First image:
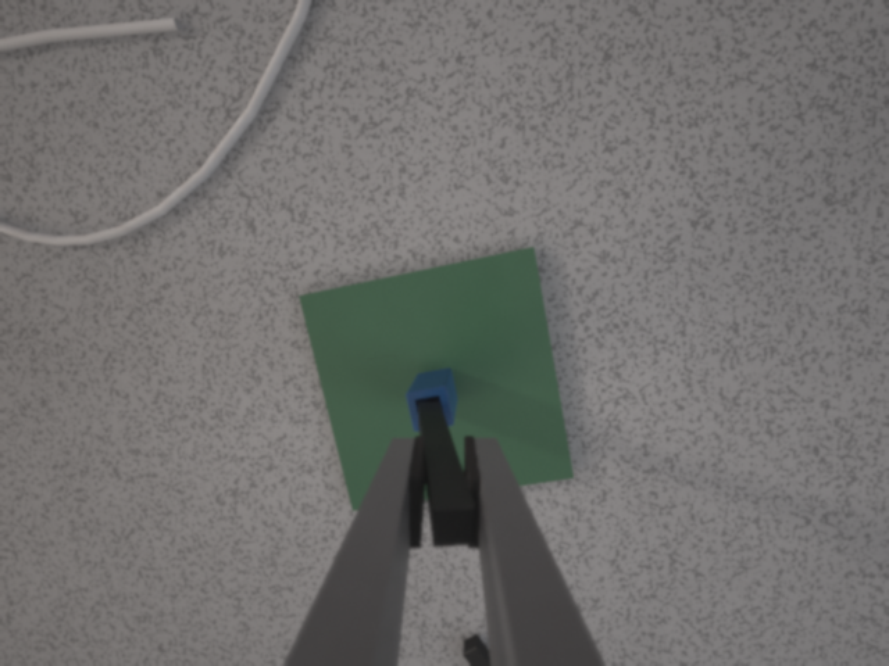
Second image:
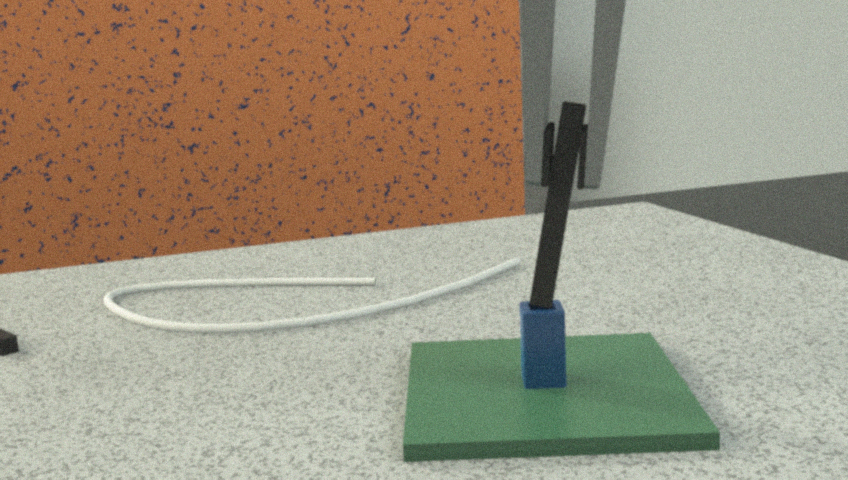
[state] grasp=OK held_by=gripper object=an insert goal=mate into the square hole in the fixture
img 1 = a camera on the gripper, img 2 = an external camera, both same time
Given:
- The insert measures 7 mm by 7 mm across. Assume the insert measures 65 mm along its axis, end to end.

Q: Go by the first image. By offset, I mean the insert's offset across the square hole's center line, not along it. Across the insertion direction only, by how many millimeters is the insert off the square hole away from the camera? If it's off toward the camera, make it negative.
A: +0.8 mm
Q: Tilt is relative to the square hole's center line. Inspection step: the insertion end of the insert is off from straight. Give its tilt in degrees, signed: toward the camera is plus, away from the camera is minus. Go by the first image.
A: -6°
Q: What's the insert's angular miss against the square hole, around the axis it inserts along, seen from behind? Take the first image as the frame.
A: 12 degrees clockwise
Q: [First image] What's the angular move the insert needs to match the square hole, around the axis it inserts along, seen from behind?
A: 12 degrees counterclockwise
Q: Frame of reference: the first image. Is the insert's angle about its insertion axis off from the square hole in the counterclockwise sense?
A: No.
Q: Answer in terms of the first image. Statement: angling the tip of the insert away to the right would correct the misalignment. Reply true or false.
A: true
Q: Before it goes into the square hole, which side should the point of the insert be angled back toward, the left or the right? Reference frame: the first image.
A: It should be angled back toward the right.
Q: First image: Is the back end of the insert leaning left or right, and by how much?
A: Right, 9°
